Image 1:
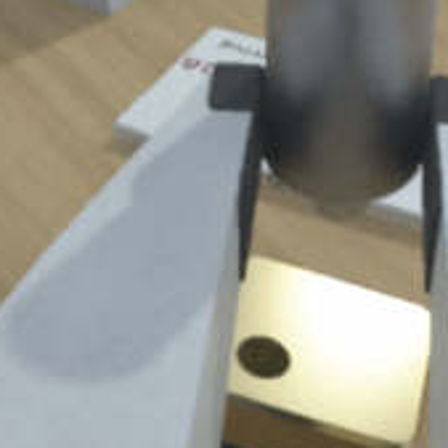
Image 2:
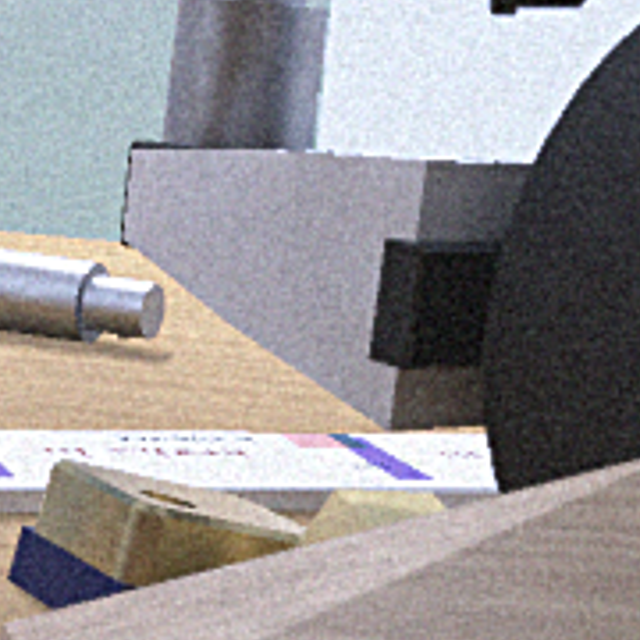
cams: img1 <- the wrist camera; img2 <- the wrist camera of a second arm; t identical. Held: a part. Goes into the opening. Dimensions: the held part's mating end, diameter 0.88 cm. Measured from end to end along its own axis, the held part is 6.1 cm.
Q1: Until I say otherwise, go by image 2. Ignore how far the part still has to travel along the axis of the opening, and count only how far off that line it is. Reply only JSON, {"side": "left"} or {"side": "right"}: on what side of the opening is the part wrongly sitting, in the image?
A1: {"side": "left"}
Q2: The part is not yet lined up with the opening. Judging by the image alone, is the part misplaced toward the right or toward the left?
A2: Toward the left
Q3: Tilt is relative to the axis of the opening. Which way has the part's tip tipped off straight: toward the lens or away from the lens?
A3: Away from the lens, by 8°.
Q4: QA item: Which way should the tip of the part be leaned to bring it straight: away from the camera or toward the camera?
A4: The tip should be leaned 8° toward the camera.
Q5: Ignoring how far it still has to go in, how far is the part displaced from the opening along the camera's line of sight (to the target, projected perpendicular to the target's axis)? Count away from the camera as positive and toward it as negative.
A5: +8 mm
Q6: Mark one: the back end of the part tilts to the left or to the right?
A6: left
